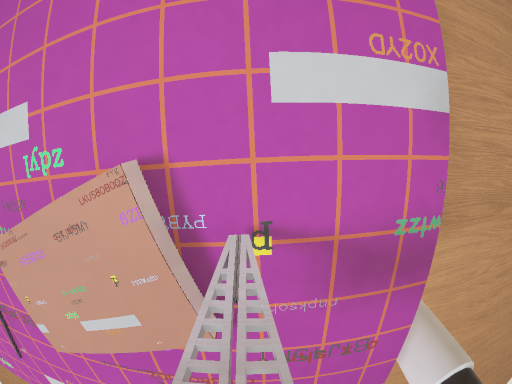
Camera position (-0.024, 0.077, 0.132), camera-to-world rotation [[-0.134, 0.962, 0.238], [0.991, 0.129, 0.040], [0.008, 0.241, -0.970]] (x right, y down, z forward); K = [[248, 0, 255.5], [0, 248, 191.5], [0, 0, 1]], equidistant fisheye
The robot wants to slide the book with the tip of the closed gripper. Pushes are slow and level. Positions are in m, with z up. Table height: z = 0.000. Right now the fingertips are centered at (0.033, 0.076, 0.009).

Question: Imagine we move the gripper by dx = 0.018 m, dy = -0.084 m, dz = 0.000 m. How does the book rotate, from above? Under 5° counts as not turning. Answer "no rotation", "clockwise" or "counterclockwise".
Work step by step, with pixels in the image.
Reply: The push goes from (239, 238) to (104, 242).
In the image, it goes mostly left.
The center of mass is at (77, 286).
The push's line passes above the center of mass.
Pushing left, above the center of mass, turns it counterclockwise.
Answer: counterclockwise
